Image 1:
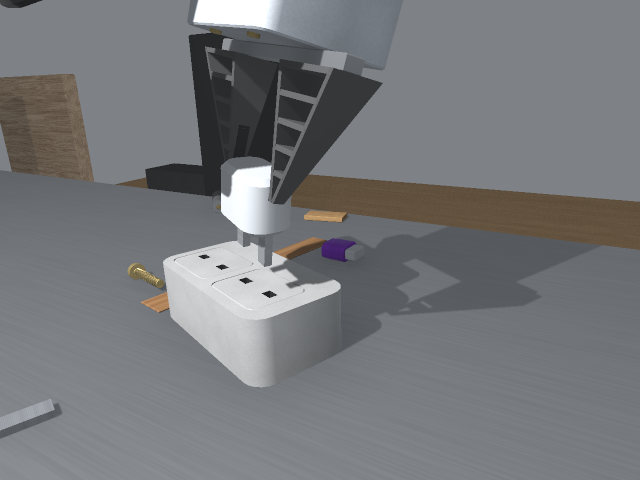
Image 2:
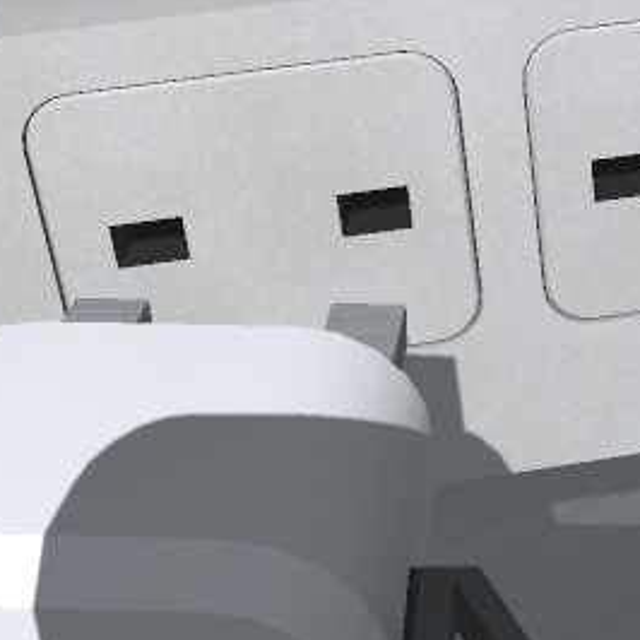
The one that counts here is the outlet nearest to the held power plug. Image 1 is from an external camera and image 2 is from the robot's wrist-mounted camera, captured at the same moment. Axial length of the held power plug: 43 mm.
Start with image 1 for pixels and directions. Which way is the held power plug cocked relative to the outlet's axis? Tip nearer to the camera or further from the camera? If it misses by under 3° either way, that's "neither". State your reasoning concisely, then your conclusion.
If it were straight, the held power plug would be seen about 70° from end-on
It's seen about 62° from end-on
Its back end leans 70 - 62 = 8° nearer to the camera, so its tip points further from the camera
So: Further
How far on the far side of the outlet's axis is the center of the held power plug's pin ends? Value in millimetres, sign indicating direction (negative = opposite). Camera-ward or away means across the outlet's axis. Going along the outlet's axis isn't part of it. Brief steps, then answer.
Image 1: tip at (253, 253), outlet at (257, 287)
Image 2: tip at (243, 318), outlet at (263, 227)
Let g be the gap along the axis, d the offset away from image 1's camera, and s the offset to the right in image 1
s ≈ -0.4 mm
In image 1 it looks 16.1 mm out along the axis: 0.91 g + 0.41 d = 16.1
In image 2 it looks -0.8 mm across the axis (right is positive): 0.96 d - 0.26 s = -0.8
Solving: g = 18.1 mm, d = -0.9 mm
So: -0.9
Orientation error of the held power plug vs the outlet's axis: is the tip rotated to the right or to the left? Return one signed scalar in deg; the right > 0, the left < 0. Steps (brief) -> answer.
Tip at (253, 253)
30 mm back along its center line: (255, 195)
If it were straight, that would be at (249, 192)
The difference has a component of 5.7 px to the right
At about 2.21 px/mm, that's 5.7 / 2.21 = 2.6 mm
Its back end leans asin(2.6 / 30) = 5° that way, so its tip points to the left
So: -5
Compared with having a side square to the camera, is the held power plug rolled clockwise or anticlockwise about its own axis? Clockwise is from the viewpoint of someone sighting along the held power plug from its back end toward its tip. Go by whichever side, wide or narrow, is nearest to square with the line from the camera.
Anticlockwise
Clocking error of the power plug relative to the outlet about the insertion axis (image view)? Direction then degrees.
CW 5 deg
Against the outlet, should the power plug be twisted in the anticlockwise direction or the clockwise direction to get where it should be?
anticlockwise
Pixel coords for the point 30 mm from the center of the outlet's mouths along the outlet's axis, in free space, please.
(252, 229)
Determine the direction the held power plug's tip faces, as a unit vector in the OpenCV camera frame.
[-0.08, 0.90, 0.43]
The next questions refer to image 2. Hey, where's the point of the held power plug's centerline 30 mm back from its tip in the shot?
(138, 567)
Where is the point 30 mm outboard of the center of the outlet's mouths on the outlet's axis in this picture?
(242, 406)
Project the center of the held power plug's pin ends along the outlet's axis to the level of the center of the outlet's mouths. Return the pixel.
(255, 220)
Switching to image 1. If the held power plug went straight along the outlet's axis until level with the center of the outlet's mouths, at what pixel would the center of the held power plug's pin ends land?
(256, 287)
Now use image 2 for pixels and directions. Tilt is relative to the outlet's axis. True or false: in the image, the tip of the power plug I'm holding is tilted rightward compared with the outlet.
True
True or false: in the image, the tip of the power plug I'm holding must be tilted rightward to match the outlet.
False
